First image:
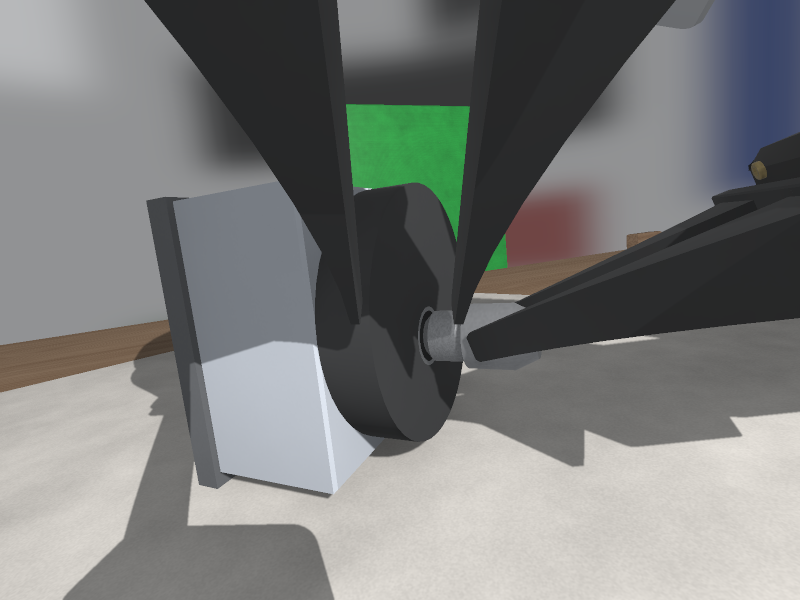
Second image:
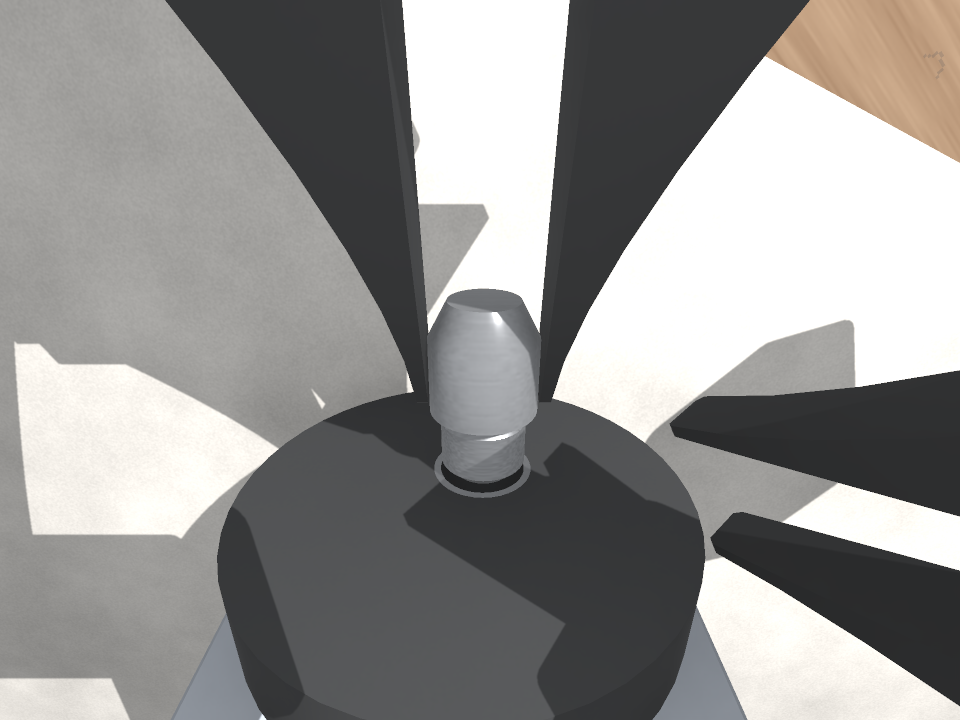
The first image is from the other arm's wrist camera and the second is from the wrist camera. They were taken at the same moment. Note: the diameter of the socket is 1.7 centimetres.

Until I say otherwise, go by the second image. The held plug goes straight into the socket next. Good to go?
Yes. It's lined up and straight, so guide it straight in.
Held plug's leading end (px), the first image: (429, 335)
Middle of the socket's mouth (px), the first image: (429, 335)
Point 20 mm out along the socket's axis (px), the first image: (487, 335)
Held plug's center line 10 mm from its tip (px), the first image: (458, 335)
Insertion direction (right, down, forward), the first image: [-0.91, 0.04, 0.42]
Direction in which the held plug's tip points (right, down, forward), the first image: [-0.91, 0.04, 0.42]
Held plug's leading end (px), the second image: (482, 465)
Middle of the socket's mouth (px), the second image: (482, 466)
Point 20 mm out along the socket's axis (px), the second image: (482, 379)
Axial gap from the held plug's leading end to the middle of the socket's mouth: 0 mm
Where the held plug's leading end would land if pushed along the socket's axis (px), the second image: (482, 466)
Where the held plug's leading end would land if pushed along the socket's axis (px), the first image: (429, 335)
